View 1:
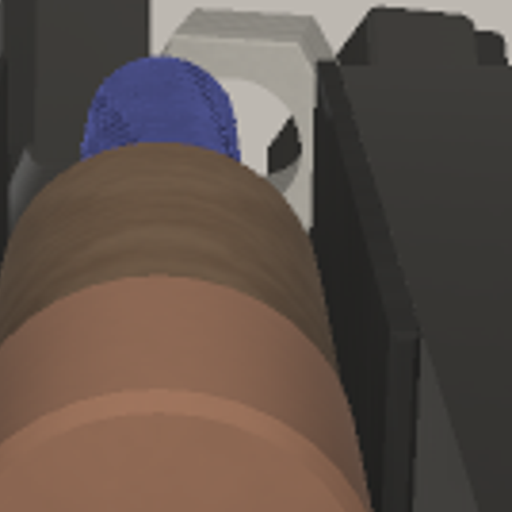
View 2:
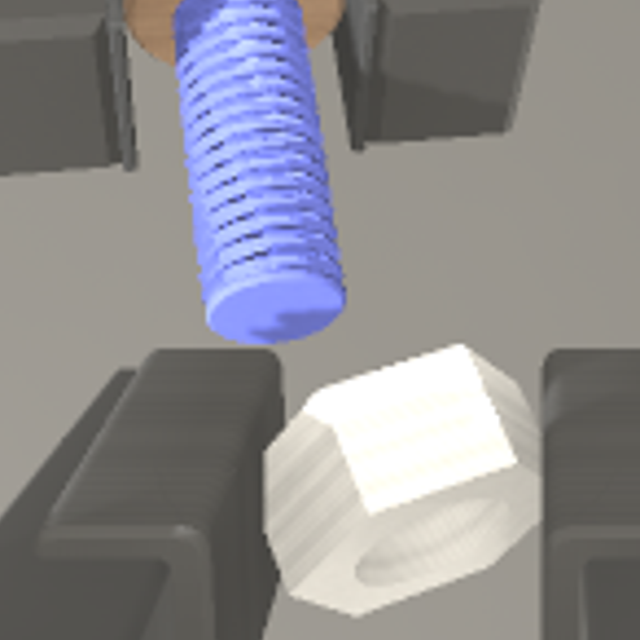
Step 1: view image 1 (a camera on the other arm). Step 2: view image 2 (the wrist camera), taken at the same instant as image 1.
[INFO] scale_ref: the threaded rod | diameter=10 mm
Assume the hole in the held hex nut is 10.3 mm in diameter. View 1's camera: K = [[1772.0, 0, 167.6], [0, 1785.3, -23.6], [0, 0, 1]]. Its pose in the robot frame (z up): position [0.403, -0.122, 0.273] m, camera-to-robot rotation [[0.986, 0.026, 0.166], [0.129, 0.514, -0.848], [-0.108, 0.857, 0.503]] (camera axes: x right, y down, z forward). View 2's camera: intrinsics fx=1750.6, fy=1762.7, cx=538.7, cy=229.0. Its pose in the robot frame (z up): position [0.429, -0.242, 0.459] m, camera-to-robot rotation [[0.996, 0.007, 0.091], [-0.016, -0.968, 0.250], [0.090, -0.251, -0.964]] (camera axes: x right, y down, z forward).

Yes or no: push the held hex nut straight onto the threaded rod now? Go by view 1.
No. Tilt the held hex nut's tail end 12° left and 3° towards the camera, pivoting on its leading end. Move the held hex nut 4.8 mm left and 6.0 mm towards the camera. Then guide it straight on.
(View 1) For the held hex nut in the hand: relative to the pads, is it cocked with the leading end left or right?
Left
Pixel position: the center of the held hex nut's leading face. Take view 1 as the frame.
(231, 146)
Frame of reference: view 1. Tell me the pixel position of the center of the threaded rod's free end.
(160, 124)
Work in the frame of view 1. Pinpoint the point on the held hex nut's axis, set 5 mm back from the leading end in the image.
(243, 126)
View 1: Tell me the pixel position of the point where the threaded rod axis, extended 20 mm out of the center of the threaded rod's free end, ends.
(161, 37)
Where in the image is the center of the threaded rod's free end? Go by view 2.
(277, 312)
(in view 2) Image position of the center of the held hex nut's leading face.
(382, 424)
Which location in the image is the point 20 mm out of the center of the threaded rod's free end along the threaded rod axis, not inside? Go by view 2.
(314, 591)
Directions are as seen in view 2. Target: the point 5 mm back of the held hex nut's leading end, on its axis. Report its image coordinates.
(411, 493)
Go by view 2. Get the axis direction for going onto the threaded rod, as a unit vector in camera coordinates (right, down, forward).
[-0.19, -0.85, 0.49]
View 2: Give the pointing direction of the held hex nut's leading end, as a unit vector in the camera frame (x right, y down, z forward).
[-0.40, -0.80, 0.45]
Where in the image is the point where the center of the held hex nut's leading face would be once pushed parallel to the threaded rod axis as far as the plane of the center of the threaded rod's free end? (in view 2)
(356, 263)
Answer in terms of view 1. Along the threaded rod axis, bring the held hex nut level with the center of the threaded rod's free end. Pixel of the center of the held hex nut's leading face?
(238, 207)
